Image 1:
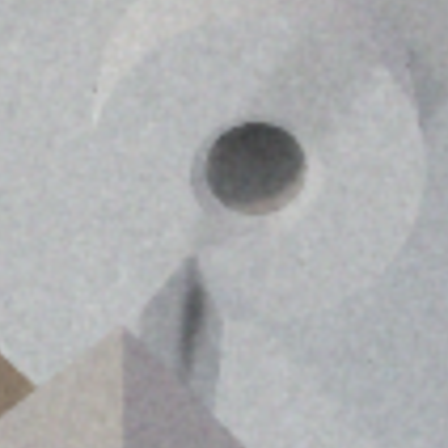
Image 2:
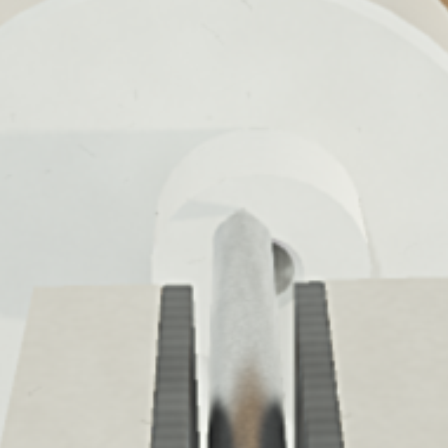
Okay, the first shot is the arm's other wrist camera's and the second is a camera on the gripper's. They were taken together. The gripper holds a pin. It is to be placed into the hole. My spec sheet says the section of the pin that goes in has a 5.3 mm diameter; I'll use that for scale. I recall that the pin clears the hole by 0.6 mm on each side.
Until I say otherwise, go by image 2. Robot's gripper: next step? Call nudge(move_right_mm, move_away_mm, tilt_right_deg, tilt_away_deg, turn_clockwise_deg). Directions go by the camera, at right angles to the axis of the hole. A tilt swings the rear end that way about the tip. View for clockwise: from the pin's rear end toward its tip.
nudge(1.6, 6.9, 0, 5, 0)
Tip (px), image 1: (190, 260)
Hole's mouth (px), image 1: (256, 176)
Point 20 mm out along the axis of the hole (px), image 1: (262, 336)
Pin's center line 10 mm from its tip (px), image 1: (178, 346)
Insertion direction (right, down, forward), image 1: [0.01, -0.55, 0.84]
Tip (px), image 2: (241, 211)
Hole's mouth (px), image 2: (261, 275)
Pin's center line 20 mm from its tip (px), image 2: (243, 298)
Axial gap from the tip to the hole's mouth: 0.2 mm
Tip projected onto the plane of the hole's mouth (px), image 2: (241, 210)
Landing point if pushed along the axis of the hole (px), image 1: (190, 258)

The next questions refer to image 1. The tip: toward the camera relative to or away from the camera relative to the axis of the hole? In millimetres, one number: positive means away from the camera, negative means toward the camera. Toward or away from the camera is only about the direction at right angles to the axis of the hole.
5.8

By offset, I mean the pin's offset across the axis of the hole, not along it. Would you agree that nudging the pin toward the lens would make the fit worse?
No
